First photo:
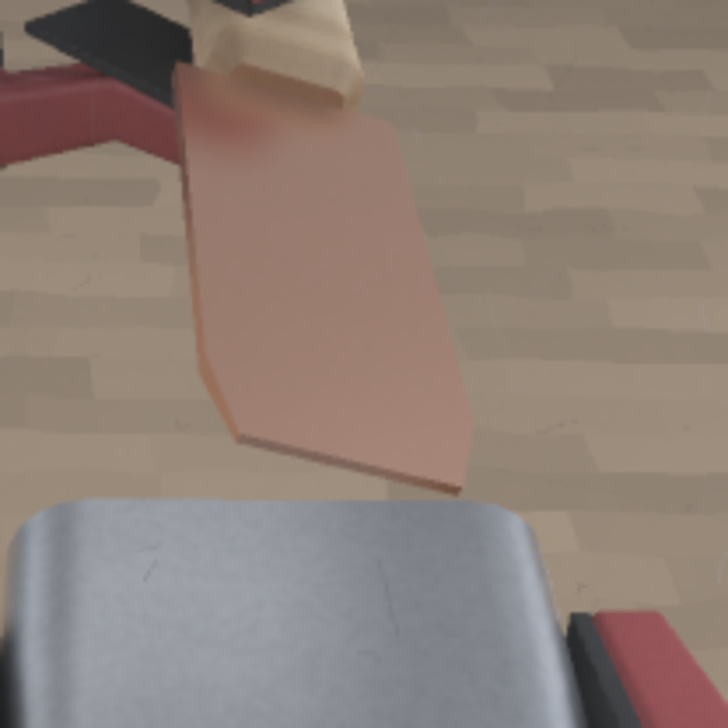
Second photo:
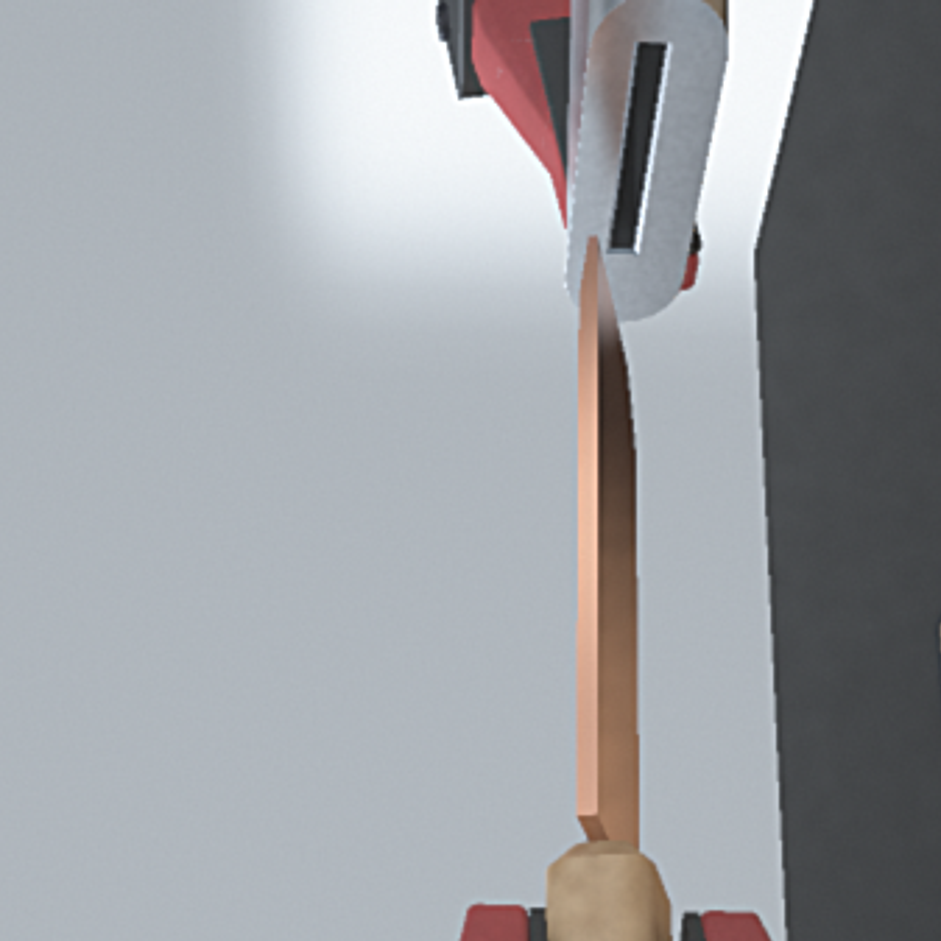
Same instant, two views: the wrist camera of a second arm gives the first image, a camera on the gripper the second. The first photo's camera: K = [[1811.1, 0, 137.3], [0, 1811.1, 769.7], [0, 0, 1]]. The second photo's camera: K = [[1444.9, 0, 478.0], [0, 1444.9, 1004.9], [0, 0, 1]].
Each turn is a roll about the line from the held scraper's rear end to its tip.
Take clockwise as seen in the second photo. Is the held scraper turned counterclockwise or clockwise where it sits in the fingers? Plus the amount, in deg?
16 deg counterclockwise
